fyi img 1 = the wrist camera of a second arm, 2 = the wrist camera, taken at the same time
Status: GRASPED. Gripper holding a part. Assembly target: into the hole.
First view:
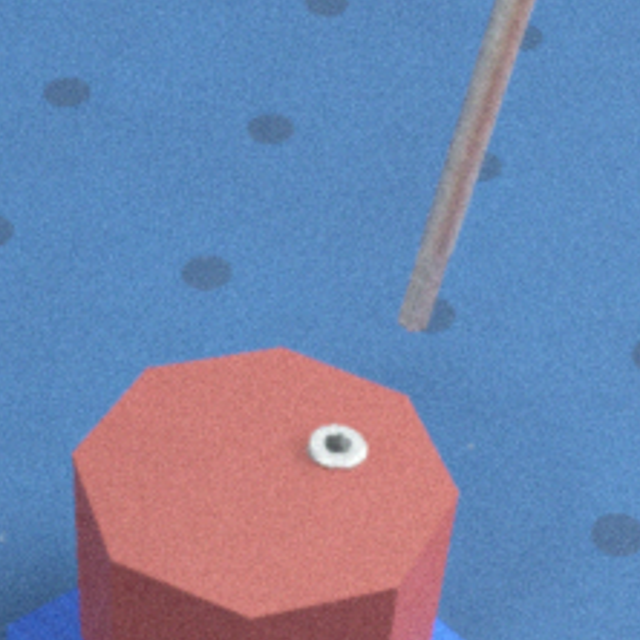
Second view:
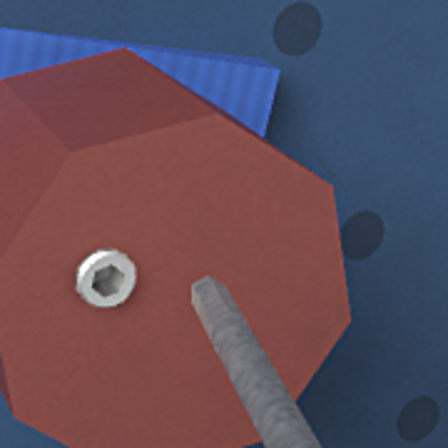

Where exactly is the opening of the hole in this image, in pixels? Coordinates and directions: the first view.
(337, 443)
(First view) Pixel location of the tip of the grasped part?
(411, 323)
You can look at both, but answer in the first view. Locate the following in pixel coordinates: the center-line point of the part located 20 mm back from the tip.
(462, 164)
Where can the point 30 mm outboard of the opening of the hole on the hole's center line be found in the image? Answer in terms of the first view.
(358, 247)
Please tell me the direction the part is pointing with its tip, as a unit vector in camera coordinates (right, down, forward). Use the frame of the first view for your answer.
[-0.29, 0.72, 0.63]
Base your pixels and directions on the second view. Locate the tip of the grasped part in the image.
(207, 292)
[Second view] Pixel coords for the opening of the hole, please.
(108, 281)
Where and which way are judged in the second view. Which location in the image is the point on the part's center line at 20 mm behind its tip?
(252, 374)
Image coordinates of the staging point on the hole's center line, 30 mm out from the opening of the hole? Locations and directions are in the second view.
(204, 400)
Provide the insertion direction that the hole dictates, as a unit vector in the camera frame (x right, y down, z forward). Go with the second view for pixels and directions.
[-0.19, -0.23, 0.95]
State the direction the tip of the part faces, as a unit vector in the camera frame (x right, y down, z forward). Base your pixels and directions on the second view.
[0.00, -0.18, 0.98]
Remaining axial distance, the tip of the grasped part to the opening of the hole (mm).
25.4 mm
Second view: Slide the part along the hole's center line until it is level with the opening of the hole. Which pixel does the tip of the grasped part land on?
(124, 205)
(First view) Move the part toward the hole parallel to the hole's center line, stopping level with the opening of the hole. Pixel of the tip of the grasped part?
(388, 486)
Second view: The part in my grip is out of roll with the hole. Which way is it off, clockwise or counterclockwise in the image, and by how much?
Counterclockwise, by 10°.
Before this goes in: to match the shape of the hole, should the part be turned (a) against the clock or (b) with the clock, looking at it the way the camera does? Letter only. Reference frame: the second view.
b
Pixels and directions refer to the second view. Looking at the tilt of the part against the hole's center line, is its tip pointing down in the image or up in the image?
down
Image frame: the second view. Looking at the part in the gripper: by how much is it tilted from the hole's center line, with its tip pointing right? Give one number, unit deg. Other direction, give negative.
11
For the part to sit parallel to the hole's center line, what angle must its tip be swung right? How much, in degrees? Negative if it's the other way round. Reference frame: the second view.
-11
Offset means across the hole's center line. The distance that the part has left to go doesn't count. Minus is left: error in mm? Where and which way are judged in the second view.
1.7 mm
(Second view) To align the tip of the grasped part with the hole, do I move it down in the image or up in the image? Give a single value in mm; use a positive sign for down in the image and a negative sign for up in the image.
9.2
